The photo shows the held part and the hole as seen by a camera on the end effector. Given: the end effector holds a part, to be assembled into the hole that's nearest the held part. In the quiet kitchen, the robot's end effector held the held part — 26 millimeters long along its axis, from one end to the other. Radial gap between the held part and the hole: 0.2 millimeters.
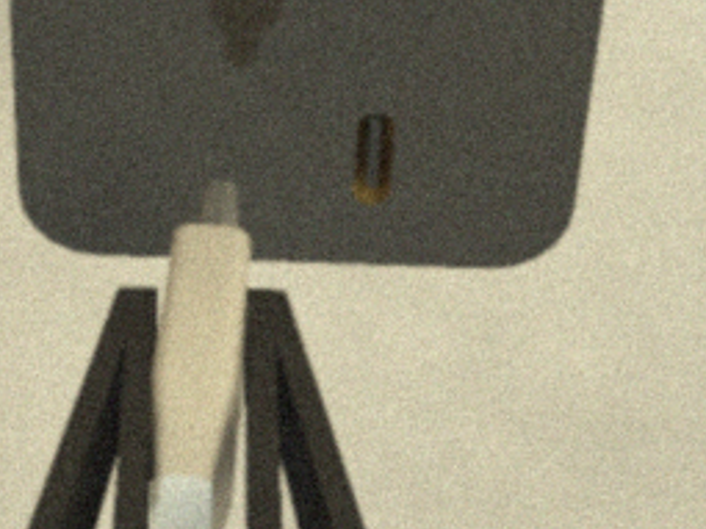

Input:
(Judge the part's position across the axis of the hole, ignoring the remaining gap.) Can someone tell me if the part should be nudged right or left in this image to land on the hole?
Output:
It should be nudged right.

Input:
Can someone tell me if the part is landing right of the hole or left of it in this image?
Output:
It's landing left of it.

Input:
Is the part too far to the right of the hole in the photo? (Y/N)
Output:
N

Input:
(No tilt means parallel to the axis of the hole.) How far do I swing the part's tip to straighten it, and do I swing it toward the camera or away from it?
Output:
3°, away from the camera

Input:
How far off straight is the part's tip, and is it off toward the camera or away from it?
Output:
3°, toward the camera

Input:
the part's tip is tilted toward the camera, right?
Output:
yes

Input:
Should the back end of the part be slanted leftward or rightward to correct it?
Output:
It should be slanted rightward.

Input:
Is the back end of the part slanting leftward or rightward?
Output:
It slants leftward.

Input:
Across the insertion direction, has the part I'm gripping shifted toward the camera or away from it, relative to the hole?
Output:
It has shifted toward the camera.

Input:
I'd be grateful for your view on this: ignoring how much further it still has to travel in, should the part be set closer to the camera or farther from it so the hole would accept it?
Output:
farther
